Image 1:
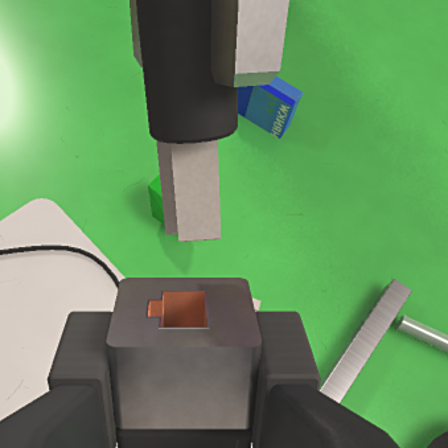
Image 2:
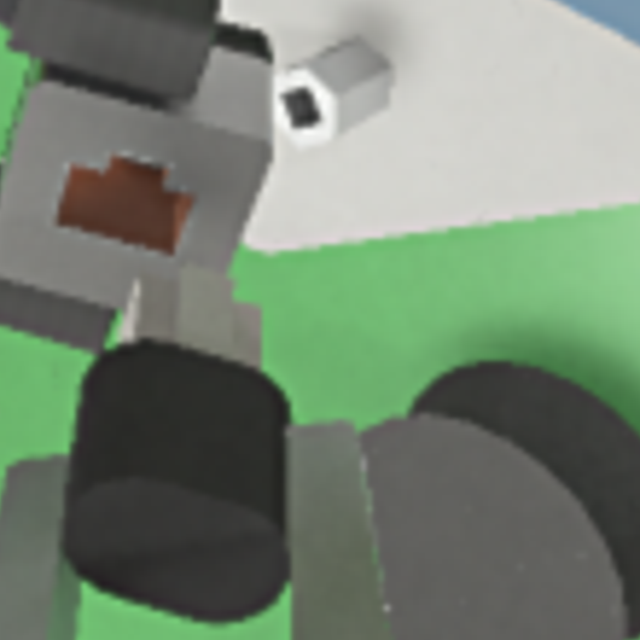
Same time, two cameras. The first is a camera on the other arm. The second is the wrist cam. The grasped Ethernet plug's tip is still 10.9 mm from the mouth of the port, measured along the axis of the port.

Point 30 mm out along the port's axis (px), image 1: (184, 104)
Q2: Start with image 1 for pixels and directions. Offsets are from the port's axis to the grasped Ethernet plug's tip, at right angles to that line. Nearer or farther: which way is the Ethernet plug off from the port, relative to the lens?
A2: Farther
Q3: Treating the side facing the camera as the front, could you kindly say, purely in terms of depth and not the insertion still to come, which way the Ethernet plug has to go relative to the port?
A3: Toward the front
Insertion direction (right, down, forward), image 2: [0.14, -0.55, 0.82]
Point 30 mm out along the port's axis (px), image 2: (103, 402)
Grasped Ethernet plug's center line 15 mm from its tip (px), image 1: (193, 128)
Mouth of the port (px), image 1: (184, 308)
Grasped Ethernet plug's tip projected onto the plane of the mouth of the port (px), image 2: (192, 251)
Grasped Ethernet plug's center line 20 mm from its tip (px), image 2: (182, 440)
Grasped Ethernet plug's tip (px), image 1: (199, 227)
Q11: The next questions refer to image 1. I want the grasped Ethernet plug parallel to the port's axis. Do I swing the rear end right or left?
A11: Right
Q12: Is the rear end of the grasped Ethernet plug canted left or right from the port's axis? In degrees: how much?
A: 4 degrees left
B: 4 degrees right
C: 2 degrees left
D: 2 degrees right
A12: A
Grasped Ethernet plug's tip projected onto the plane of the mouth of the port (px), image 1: (198, 287)
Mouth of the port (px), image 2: (123, 210)
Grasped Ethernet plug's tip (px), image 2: (189, 316)
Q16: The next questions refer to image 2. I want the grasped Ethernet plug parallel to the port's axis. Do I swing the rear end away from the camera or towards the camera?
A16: Away
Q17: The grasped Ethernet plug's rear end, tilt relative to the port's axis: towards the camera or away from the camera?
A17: Towards
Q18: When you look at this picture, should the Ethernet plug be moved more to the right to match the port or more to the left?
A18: left
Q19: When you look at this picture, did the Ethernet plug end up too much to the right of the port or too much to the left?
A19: right
